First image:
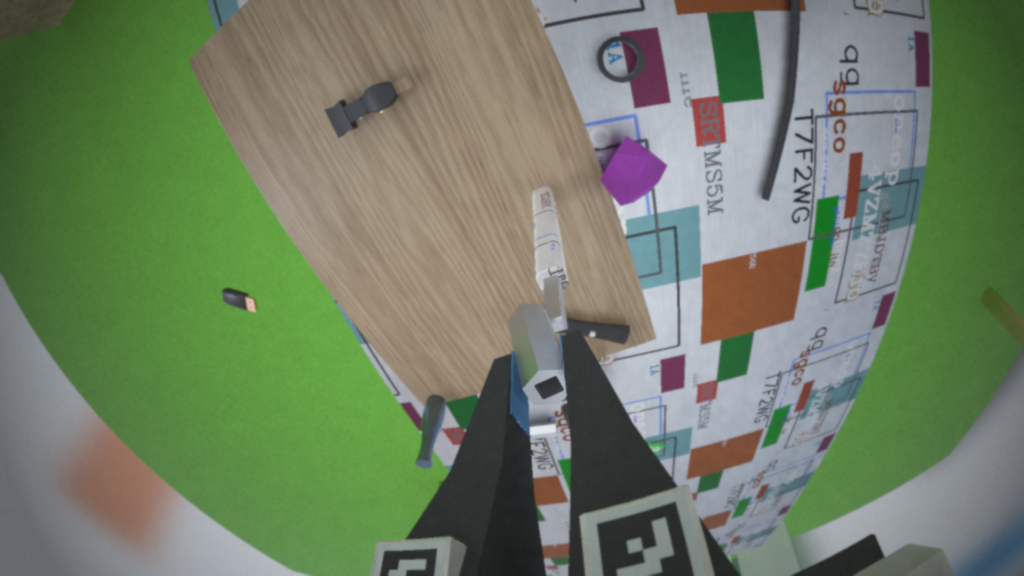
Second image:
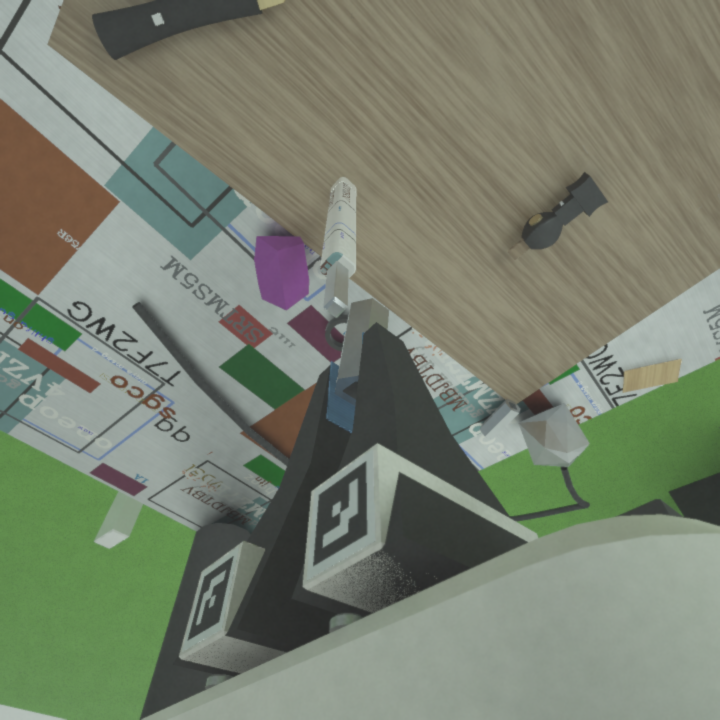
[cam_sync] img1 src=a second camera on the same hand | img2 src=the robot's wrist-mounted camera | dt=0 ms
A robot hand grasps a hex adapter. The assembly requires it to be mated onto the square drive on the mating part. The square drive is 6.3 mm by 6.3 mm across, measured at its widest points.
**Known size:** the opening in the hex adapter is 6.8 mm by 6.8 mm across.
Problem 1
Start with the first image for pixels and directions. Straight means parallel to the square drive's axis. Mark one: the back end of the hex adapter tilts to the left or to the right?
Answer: right

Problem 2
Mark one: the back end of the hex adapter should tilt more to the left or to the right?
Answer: left

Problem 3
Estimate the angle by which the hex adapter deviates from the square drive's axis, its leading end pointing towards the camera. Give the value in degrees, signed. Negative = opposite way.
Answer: -4

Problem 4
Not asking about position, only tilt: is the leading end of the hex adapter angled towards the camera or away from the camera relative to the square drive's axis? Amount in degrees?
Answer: away, 4°

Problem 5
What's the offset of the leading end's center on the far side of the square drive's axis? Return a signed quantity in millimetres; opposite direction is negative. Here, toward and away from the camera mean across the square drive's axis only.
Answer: -6

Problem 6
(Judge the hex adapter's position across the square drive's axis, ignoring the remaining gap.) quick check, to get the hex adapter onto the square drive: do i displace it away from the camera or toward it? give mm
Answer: away from the camera, 6 mm
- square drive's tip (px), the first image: (556, 326)
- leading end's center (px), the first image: (528, 319)
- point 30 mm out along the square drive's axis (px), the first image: (562, 390)
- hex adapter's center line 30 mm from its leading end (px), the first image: (546, 377)
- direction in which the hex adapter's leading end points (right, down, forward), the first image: [-0.15, -0.46, 0.88]
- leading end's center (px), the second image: (368, 314)
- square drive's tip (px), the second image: (335, 308)
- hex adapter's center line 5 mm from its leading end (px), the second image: (366, 324)
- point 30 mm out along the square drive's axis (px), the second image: (331, 363)
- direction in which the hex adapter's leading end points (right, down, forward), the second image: [0.10, -0.72, 0.68]
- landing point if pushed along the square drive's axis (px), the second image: (368, 310)
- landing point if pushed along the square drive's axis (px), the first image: (528, 315)

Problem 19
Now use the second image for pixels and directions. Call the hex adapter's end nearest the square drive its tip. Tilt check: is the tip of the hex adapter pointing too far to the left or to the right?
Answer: right

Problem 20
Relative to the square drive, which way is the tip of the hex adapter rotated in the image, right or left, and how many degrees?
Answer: Right, 6 degrees

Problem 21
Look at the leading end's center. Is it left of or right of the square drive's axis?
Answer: right

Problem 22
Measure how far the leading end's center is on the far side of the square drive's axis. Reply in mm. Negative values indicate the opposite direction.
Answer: 0

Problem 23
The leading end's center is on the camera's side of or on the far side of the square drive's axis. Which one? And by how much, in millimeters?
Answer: 0 mm

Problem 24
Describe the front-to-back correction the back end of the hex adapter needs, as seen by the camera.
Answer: Leaning toward the camera

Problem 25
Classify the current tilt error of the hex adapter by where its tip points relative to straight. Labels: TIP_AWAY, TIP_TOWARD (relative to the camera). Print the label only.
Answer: TIP_TOWARD
